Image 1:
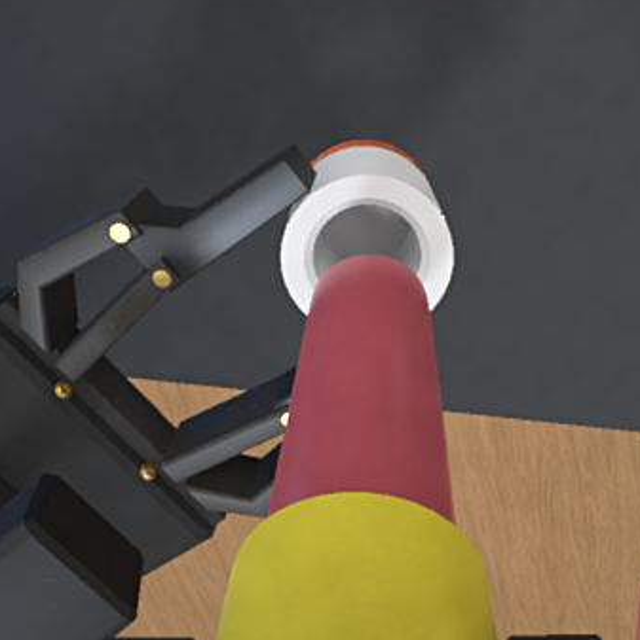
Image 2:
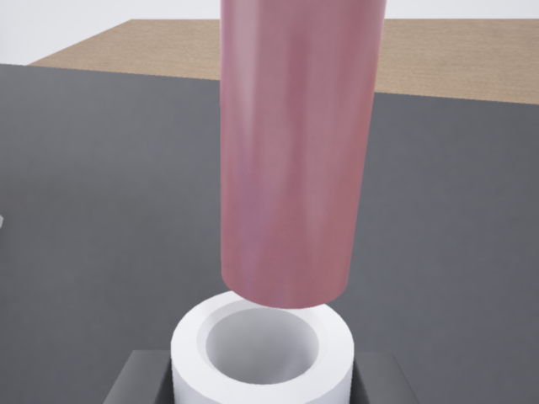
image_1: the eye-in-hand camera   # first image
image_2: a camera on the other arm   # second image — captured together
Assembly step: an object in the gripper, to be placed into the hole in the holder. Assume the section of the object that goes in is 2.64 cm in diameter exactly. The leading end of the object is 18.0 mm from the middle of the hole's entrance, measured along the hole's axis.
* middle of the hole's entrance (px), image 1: x=367, y=260
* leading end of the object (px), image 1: x=369, y=309
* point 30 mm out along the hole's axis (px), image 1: x=370, y=308
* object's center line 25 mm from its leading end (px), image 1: x=367, y=367
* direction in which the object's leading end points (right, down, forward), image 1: [0.04, -0.45, 0.89]
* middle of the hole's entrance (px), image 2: x=262, y=332
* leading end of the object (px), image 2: x=284, y=269
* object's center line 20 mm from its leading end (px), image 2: x=290, y=178
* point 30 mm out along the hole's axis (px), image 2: x=264, y=210
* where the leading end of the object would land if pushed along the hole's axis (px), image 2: x=281, y=341
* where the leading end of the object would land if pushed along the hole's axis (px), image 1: x=367, y=280
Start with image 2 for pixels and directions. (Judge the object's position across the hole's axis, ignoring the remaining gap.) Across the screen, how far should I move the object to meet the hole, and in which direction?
4 mm to the left
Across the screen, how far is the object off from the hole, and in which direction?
4 mm to the right
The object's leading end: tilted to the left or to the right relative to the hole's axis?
left
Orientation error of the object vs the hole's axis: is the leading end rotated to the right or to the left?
left
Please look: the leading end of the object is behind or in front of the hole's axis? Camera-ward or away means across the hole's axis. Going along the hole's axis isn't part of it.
in front
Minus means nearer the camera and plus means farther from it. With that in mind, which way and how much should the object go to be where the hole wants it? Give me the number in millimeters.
+3 mm
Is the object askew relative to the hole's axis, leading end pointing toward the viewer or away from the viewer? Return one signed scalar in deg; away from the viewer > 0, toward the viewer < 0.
+4.2
